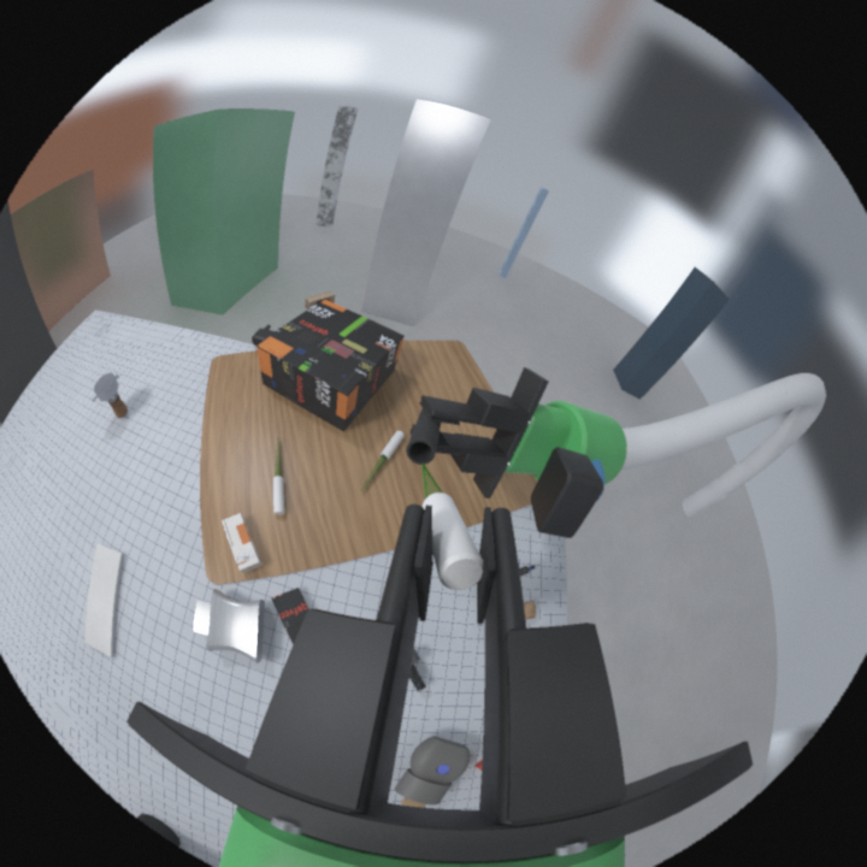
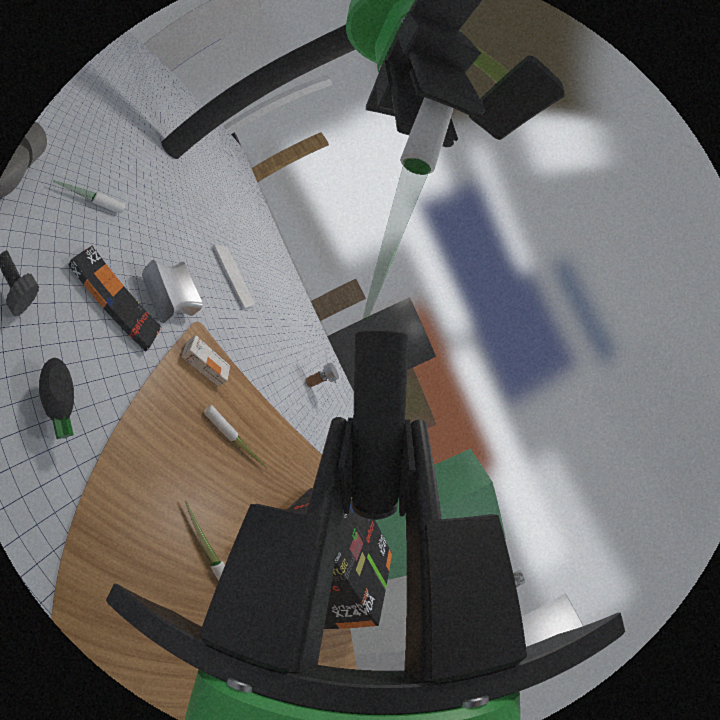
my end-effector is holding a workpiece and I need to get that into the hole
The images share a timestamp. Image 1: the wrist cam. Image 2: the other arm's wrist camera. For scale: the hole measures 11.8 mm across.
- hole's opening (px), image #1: [420, 452]
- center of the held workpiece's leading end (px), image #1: [423, 465]
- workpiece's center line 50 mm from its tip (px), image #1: [437, 506]
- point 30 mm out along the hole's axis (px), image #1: [410, 486]
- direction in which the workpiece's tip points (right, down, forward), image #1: [-0.13, -0.18, 0.97]
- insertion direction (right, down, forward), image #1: [0.10, -0.41, 0.91]
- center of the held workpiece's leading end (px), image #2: [365, 318]
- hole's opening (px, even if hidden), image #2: [381, 333]
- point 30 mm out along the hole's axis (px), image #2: [382, 236]
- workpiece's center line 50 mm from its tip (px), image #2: [416, 166]
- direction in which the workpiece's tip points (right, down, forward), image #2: [-0.31, 0.93, 0.18]
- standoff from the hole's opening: 0.0035 m
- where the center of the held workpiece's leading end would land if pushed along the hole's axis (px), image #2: [365, 331]
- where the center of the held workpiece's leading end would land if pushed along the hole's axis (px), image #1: [424, 461]
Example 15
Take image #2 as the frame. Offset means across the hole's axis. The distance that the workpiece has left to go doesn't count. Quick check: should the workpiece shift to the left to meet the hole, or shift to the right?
It should shift to the right.
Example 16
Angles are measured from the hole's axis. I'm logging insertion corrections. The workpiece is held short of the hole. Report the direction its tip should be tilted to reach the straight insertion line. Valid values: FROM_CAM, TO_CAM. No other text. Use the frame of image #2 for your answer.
TO_CAM
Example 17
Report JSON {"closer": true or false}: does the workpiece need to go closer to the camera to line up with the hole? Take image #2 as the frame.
{"closer": false}
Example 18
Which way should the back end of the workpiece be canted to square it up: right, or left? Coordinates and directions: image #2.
It should be canted left.
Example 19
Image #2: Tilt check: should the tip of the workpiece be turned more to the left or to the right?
right
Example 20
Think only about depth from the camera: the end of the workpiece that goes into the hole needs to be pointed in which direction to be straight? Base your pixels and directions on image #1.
Toward the camera
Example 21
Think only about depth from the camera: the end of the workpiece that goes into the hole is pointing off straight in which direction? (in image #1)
Away from the camera
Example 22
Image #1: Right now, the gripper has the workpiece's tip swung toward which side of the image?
Left
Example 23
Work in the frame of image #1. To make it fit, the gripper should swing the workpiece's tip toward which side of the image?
Right
